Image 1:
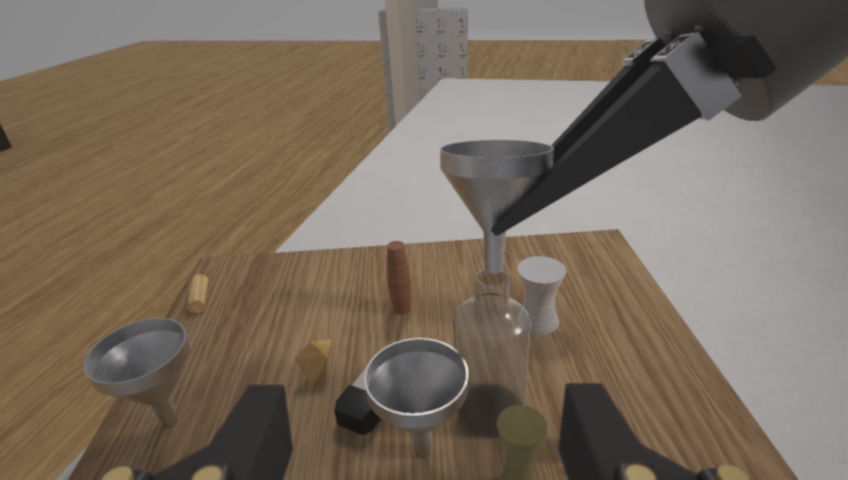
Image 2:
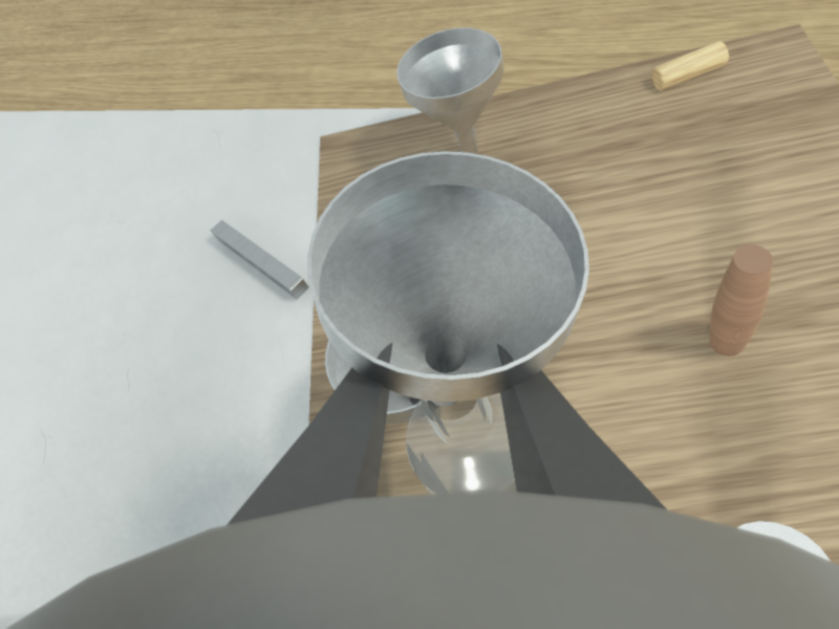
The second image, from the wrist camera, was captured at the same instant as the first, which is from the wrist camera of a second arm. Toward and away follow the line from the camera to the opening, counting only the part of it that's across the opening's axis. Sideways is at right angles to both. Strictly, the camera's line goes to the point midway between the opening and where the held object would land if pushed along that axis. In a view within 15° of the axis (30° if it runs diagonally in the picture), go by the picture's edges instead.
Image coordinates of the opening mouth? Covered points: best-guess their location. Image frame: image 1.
x=492, y=276
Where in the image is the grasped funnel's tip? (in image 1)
x=493, y=269
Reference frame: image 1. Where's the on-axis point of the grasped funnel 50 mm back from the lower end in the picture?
x=495, y=180
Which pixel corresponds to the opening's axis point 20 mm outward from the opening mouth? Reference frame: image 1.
x=492, y=246
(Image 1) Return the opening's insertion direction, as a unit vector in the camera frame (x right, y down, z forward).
[0.06, 0.85, 0.52]
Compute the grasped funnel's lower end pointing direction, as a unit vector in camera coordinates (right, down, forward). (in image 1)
[0.03, 0.95, 0.32]
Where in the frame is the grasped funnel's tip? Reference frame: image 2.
x=444, y=390
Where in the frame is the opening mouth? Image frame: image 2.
x=452, y=395
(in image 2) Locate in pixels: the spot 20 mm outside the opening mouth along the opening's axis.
x=437, y=365
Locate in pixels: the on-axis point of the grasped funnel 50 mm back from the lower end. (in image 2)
x=446, y=298
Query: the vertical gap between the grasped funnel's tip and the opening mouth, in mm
5.5 mm
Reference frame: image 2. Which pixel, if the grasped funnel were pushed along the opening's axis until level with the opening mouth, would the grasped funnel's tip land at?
x=448, y=398
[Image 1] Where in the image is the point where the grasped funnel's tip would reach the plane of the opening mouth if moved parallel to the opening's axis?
x=493, y=278
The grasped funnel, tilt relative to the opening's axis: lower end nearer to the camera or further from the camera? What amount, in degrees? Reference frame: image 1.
nearer, 12 degrees
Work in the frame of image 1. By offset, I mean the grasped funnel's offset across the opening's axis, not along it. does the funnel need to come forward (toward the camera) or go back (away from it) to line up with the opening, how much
back, 1.1 mm
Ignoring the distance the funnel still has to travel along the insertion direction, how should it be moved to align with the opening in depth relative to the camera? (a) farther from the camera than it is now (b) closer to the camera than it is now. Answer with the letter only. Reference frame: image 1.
a
